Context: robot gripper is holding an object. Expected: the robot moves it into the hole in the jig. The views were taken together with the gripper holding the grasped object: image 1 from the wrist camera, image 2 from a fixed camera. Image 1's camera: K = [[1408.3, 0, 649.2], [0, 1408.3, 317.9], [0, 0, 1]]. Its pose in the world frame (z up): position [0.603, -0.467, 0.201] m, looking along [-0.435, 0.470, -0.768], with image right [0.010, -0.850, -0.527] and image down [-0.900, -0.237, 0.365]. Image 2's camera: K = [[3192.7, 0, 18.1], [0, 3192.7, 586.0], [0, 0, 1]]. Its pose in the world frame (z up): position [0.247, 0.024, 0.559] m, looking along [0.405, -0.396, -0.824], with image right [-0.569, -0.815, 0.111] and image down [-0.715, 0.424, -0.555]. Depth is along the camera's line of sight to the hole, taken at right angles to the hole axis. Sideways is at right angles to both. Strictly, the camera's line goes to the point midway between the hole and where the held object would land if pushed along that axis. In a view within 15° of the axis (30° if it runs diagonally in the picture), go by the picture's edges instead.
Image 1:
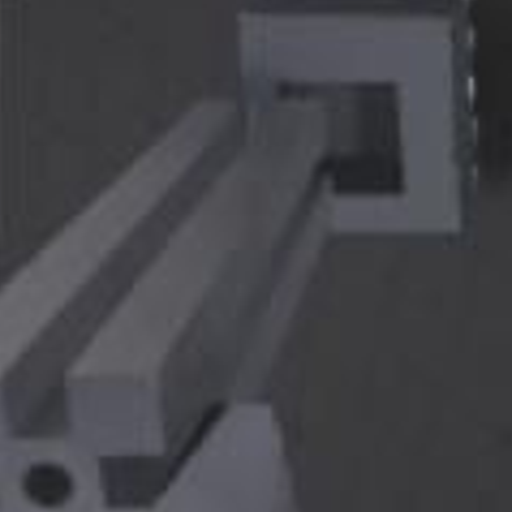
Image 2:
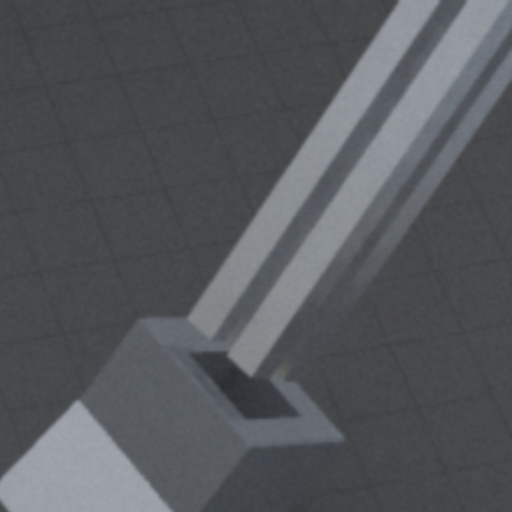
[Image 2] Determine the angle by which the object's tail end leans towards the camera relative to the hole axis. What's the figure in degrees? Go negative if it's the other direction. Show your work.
Tip at (244, 350)
50 mm back along its center line: (379, 152)
If it were straight, that would be at (383, 167)
The difference has a component of 12.2 px away from the camera
At about 1.72 px/mm, that's 12.2 / 1.72 = 7.1 mm
Its tail end leans asin(7.1 / 50) = 8° that way, so its tip points towards the camera
=> -8
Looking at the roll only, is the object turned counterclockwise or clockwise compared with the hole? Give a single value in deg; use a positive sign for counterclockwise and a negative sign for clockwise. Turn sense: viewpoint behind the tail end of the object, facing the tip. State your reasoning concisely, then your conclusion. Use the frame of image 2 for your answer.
Across its tip, its midline runs from (213, 322) to (276, 380)
Matched to the hole, that would run from (213, 322) to (276, 380)
So it's rolled about 0°
=> 0
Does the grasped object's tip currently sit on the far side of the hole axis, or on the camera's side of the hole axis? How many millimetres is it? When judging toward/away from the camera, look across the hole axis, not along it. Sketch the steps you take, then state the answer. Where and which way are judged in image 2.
Image 2: tip at (244, 350), hole at (245, 384)
Image 1: tip at (268, 160), hole at (342, 139)
Let g be the gap along the axis, d the offset away from image 2's camera, and s the offset to the right in image 2
s ≈ -4.4 mm
In image 2 it looks 5.5 mm out along the axis: 0.91 g + 0.41 d = 5.5
In image 1 it looks 9.4 mm out along the axis: 0.38 g - 0.81 d + 0.44 s = 9.4
Solving: g = 10.2 mm, d = -9.2 mm
=> camera's side, 9.2 mm
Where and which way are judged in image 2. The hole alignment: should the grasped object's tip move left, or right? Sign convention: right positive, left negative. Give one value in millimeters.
4.4
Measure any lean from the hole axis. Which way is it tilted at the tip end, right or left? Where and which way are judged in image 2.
right
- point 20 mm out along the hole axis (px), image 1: (316, 179)
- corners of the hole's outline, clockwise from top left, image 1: (276, 81), (397, 82), (405, 196), (288, 194)
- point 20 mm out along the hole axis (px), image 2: (298, 315)
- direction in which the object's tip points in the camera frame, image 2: [-0.52, 0.77, 0.37]
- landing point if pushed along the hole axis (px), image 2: (217, 386)
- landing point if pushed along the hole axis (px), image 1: (282, 140)
